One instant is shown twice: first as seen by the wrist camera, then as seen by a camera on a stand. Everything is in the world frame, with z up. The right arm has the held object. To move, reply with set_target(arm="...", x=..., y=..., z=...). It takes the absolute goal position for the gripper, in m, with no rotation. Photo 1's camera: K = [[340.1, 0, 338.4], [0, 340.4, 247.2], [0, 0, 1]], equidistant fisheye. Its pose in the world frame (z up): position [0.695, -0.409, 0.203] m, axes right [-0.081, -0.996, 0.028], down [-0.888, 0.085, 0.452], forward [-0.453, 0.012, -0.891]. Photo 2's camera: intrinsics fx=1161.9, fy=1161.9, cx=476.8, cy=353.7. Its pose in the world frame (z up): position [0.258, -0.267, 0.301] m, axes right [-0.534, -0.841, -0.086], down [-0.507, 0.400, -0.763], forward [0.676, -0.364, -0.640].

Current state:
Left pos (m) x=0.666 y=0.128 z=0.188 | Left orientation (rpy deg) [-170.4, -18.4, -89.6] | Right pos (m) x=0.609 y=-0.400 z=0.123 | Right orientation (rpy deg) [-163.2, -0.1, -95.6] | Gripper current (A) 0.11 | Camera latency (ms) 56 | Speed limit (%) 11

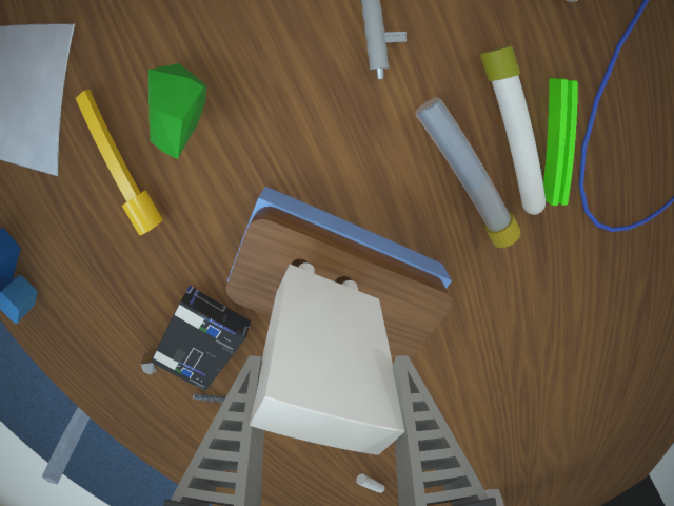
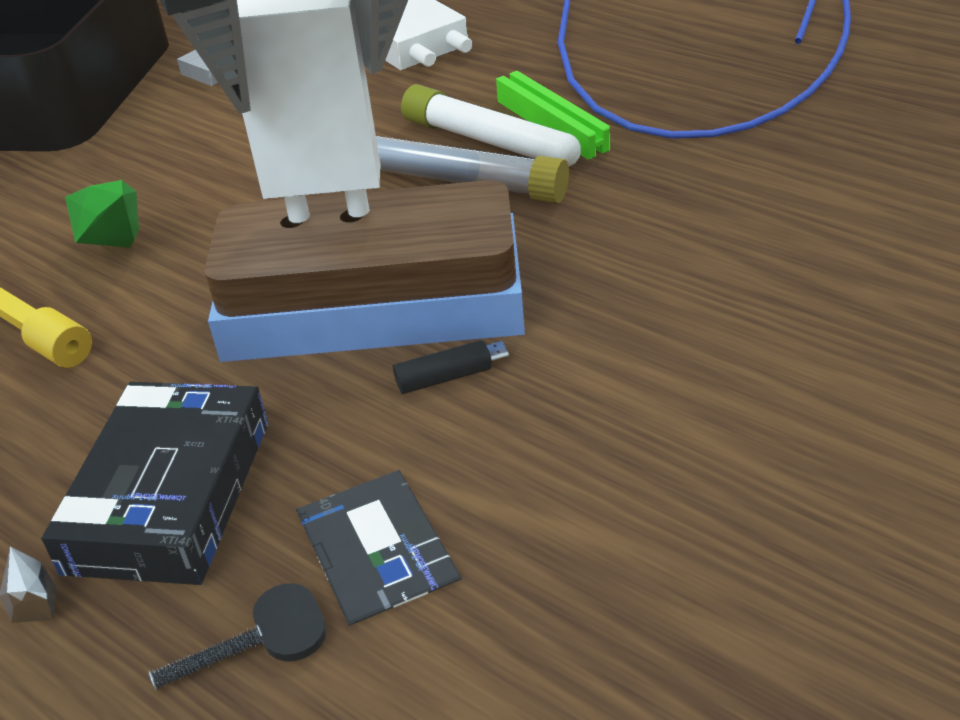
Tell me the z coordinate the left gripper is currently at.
0.188 m
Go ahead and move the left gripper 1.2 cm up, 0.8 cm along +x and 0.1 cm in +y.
set_target(arm="left", x=0.674, y=0.129, z=0.200)
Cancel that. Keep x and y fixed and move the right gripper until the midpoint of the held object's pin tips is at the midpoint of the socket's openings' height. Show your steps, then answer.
Now at x=0.609 y=-0.400 z=0.123
Move by x=0.000 y=0.000 z=-0.001
x: 0.609 + 0.000 = 0.609
y: -0.400 + 0.000 = -0.400
z: 0.123 - 0.001 = 0.122
So: set_target(arm="right", x=0.609, y=-0.400, z=0.122)
